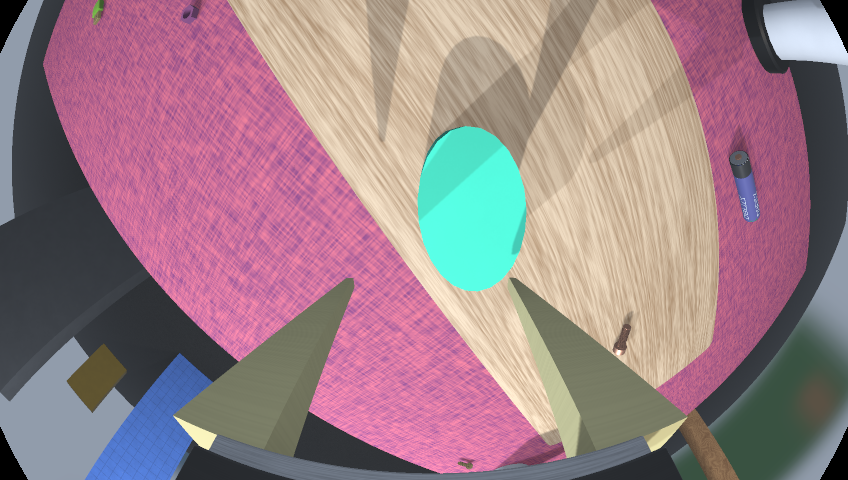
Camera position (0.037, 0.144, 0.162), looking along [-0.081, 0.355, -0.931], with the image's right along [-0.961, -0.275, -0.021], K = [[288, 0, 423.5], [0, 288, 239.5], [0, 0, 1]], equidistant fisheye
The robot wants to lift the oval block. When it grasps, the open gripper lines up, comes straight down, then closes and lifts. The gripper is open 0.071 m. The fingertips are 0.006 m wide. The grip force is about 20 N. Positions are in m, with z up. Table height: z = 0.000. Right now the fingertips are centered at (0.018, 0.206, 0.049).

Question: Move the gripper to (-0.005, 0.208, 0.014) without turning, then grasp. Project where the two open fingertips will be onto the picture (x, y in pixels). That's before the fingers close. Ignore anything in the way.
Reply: (406, 266) and (526, 265)

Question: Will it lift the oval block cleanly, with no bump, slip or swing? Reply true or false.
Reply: false

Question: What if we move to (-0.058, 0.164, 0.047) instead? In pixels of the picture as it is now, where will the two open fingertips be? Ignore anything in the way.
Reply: (541, 243) and (654, 242)
